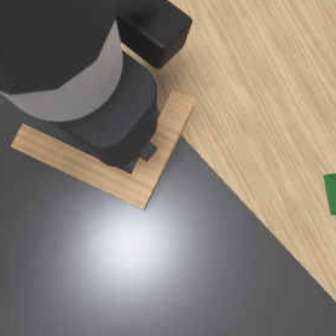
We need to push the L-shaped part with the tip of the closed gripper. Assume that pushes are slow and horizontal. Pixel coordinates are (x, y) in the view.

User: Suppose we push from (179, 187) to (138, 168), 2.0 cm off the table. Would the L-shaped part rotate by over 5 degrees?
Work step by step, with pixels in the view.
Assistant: In the view, it goes mostly left.
The center of mass is at (116, 157).
The push's line passes through the center of mass.
Pushing left, through the center of mass, slides it with almost no turn.
Answer: No.
